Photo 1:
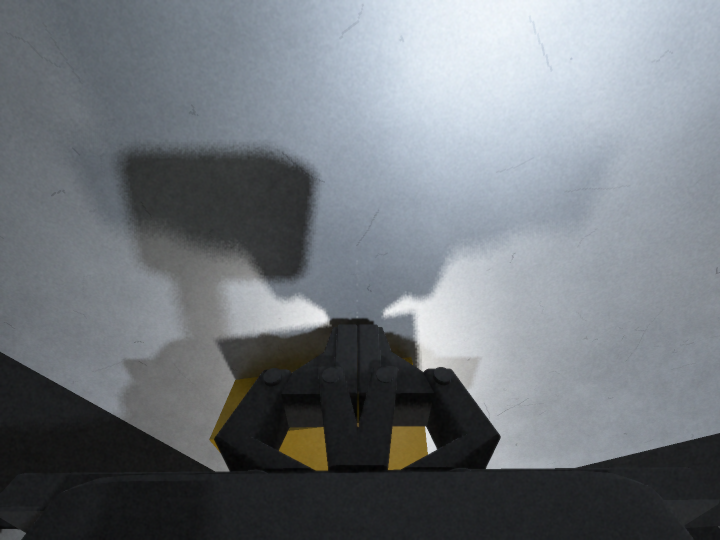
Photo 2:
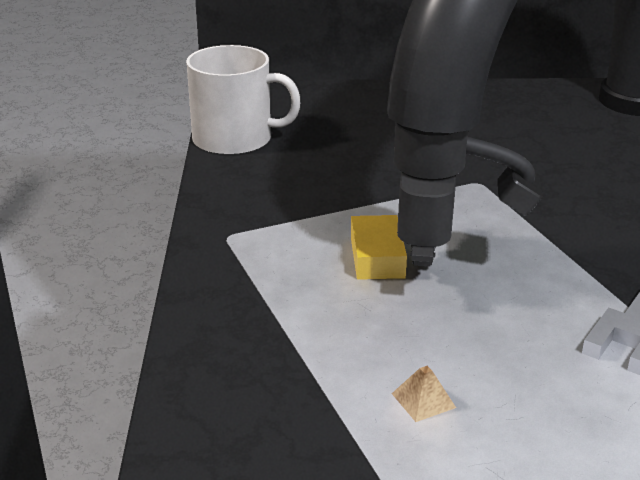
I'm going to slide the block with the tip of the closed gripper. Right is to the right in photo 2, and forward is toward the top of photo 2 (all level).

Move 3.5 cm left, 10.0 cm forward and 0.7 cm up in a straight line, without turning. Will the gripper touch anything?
Yes
